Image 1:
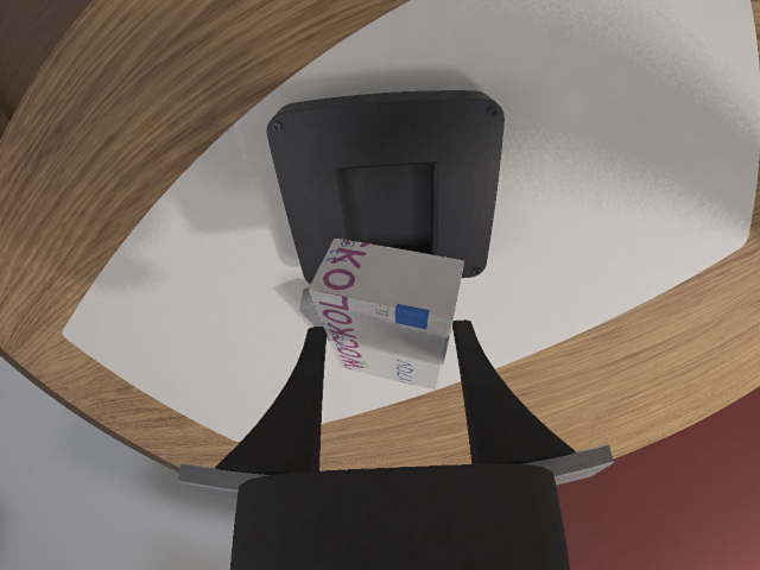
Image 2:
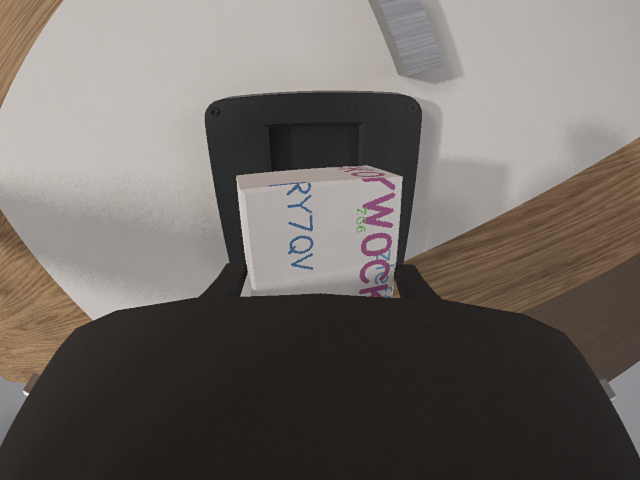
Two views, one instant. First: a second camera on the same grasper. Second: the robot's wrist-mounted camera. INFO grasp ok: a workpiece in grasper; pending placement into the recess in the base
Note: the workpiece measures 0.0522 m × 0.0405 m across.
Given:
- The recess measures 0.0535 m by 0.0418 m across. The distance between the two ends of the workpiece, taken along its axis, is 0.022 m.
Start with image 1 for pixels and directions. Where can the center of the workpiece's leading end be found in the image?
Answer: [400, 296]
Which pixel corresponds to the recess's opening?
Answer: [391, 218]
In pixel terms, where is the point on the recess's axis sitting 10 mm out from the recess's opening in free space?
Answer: [391, 230]
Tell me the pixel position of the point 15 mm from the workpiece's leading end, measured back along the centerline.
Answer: [388, 332]
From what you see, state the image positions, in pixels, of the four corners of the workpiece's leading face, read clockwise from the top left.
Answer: [338, 238], [461, 260], [447, 340], [358, 321]
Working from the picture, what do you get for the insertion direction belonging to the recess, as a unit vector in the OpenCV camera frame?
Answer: [-0.02, -0.69, 0.73]
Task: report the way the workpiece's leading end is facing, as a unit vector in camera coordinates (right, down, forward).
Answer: [0.29, -0.78, 0.56]
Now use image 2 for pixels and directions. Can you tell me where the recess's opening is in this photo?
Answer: [314, 181]
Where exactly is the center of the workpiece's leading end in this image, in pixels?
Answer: [307, 249]
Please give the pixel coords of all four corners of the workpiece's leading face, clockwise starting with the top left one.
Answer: [239, 178], [363, 168], [358, 301], [257, 321]
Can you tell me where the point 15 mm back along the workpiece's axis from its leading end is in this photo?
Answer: [321, 269]
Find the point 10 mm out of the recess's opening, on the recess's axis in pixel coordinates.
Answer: [314, 189]
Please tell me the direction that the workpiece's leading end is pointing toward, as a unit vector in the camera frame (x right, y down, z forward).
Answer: [-0.30, -0.36, 0.88]
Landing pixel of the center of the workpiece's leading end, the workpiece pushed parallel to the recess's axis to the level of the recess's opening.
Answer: [312, 186]
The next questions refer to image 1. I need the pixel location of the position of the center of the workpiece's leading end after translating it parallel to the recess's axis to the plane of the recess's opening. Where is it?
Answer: [393, 214]
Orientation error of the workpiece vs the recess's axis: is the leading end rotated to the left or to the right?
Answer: right
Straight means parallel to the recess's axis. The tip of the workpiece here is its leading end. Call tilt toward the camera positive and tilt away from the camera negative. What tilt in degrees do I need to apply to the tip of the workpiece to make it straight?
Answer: -9°
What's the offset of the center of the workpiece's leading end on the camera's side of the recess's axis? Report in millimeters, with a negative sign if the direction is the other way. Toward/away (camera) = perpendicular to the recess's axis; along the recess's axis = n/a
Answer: 2
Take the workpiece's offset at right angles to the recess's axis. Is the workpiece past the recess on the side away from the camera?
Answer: No
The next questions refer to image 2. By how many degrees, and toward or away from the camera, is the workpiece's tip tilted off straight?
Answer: 11 degrees, away from the camera.
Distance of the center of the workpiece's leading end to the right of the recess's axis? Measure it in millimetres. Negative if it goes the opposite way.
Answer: -1
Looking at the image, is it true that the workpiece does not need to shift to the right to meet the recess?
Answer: No
